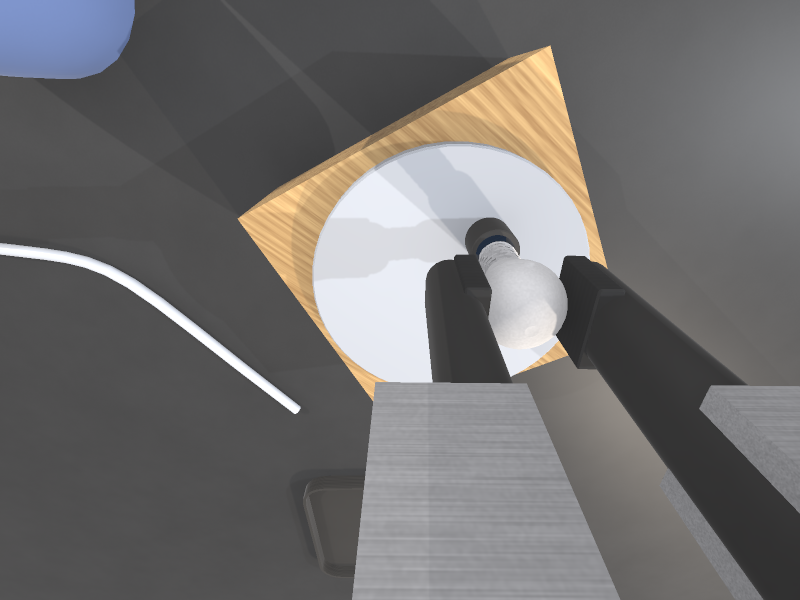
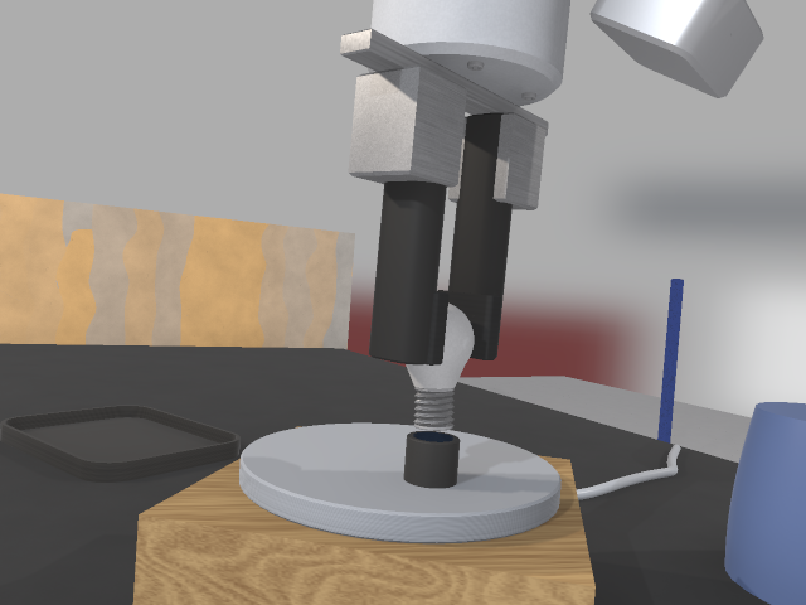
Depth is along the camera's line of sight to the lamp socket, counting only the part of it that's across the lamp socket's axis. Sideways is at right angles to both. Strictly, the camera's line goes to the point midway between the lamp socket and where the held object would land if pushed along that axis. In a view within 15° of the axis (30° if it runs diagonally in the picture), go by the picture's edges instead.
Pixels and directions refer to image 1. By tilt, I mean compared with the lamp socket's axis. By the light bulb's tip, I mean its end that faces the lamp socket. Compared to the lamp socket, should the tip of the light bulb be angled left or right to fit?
Left.

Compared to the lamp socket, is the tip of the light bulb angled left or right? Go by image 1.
Right.

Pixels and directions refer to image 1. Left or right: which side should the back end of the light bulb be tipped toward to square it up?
Right

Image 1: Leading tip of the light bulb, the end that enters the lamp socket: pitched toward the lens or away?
Toward the lens

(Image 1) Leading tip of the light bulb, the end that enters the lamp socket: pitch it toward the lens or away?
Away
